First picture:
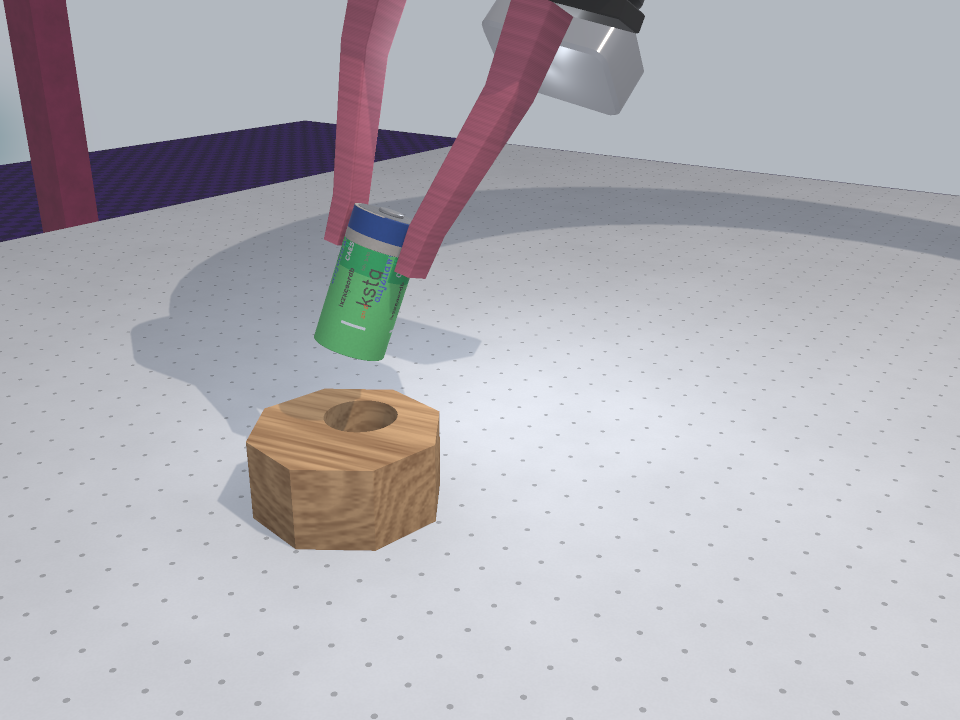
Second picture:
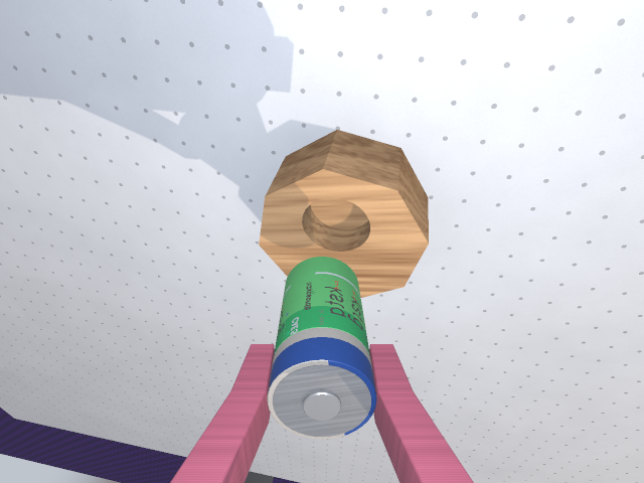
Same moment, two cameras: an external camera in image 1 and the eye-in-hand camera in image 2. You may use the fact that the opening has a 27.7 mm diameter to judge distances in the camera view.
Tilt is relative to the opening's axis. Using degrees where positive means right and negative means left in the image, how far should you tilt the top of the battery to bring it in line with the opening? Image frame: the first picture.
-19°

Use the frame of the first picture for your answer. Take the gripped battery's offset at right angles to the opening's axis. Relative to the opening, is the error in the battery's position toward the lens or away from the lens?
Toward the lens

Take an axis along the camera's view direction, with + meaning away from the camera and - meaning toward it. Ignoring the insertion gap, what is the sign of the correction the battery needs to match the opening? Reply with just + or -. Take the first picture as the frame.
+

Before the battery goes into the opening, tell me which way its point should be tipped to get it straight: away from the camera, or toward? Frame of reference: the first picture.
Away

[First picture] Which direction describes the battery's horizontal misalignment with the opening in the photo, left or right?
Left

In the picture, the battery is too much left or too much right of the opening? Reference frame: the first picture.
Too much left
